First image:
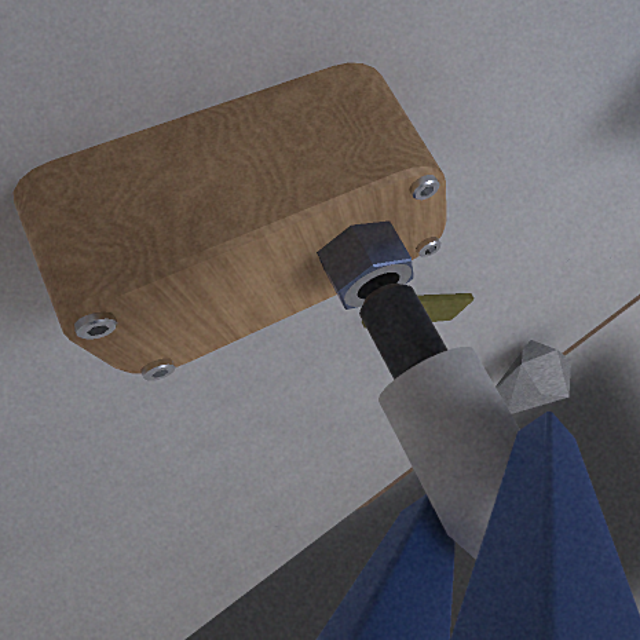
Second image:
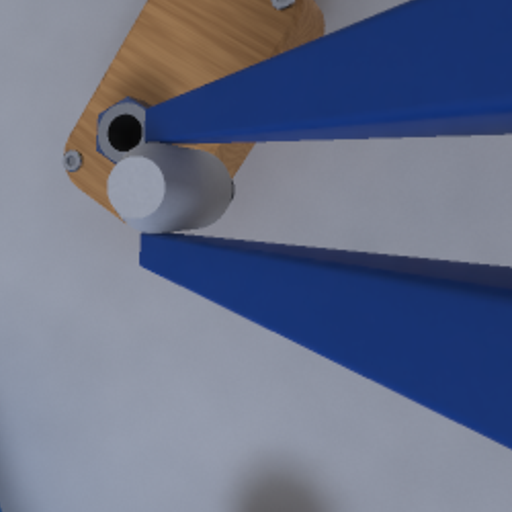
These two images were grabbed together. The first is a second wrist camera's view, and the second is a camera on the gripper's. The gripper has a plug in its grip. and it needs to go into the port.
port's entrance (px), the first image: (378, 285)
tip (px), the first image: (383, 295)
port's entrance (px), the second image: (124, 133)
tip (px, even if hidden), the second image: (215, 190)
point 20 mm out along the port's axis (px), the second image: (86, 125)
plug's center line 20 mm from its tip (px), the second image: (181, 189)
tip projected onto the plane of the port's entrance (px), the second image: (236, 190)
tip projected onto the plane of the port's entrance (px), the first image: (338, 215)
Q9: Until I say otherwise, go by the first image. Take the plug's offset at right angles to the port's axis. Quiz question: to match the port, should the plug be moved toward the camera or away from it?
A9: Away from it
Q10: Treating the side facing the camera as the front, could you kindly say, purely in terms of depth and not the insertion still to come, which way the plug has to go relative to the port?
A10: Toward the back
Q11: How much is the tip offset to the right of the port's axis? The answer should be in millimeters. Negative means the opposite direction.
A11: -0.1
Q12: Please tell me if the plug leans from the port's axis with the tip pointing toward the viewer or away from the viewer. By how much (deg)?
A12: 0°
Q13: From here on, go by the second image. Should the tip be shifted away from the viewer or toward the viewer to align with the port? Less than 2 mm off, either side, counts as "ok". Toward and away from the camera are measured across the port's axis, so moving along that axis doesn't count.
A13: away
